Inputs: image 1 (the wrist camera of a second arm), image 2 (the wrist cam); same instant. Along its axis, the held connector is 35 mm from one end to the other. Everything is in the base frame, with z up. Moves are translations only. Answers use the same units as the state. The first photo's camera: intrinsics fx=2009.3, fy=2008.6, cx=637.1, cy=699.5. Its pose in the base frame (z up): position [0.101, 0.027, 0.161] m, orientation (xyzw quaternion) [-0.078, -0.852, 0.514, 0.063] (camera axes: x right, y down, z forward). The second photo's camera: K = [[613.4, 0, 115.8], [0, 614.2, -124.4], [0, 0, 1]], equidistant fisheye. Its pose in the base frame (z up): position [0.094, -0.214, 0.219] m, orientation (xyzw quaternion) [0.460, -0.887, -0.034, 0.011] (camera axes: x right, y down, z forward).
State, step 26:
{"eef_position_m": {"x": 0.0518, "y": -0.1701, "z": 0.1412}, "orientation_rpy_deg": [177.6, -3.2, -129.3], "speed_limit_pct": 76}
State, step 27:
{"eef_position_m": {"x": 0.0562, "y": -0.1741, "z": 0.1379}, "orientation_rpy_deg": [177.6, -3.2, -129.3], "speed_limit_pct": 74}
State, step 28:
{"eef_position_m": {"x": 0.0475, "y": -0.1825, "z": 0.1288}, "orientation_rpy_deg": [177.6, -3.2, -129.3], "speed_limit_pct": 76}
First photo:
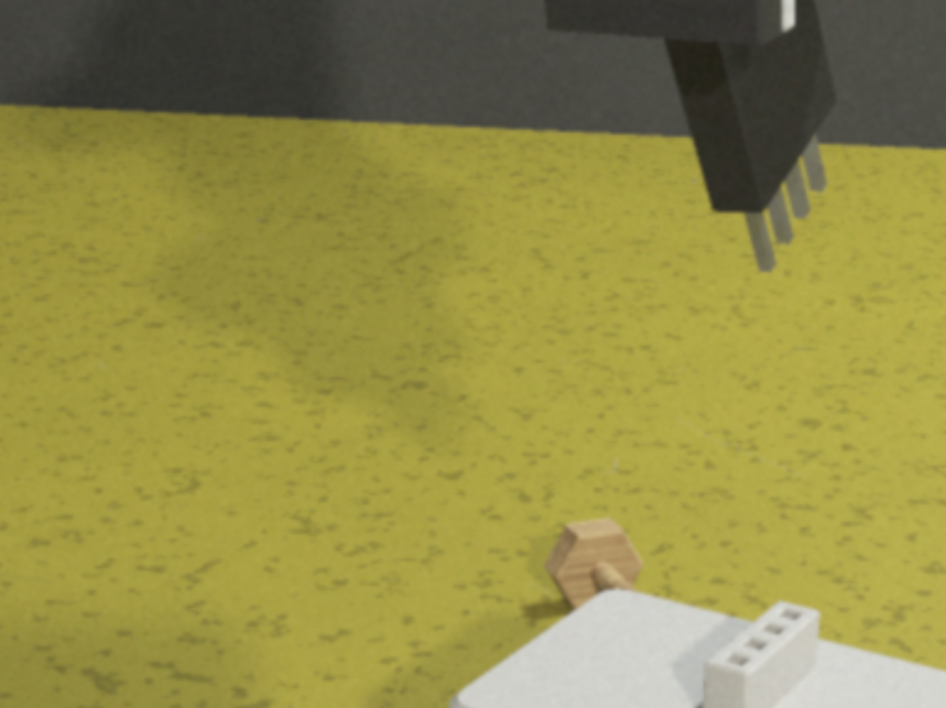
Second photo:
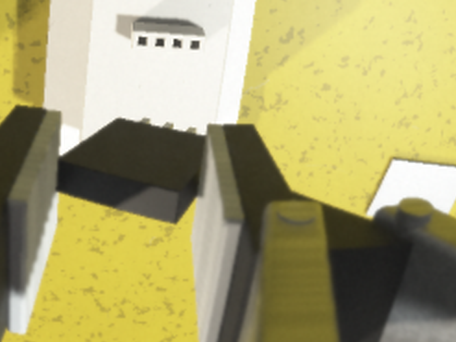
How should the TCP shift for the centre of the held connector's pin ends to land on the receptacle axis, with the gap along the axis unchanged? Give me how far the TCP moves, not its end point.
{"x": 0.0001, "y": -0.0014, "z": 0.0000}
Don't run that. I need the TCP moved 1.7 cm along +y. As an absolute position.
{"x": 0.0475, "y": -0.1655, "z": 0.1288}
